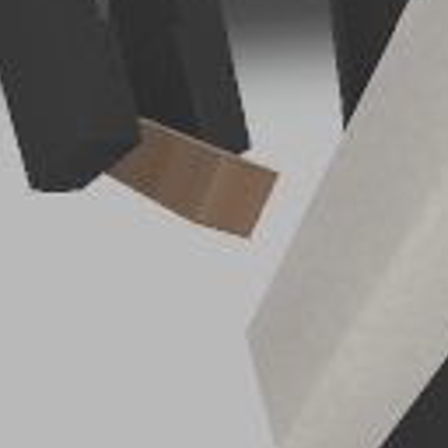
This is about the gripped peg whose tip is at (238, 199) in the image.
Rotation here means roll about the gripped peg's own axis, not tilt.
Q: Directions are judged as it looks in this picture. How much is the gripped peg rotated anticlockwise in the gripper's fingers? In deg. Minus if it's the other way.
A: -11

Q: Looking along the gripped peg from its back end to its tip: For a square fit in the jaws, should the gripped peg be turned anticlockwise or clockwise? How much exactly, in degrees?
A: clockwise, 11°
